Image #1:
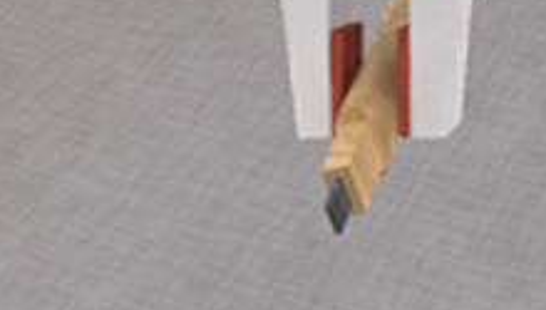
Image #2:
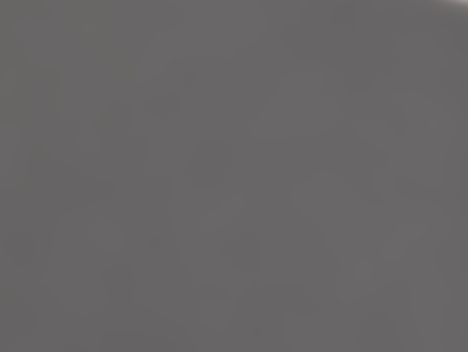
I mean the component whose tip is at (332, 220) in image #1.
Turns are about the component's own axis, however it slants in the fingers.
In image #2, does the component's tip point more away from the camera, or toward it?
away
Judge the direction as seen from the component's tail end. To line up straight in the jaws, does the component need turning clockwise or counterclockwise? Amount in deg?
15 deg counterclockwise
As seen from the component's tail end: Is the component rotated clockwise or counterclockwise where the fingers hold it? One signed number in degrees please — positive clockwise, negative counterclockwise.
15
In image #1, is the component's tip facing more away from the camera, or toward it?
toward
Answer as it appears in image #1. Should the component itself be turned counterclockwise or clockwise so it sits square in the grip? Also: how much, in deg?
15 deg clockwise
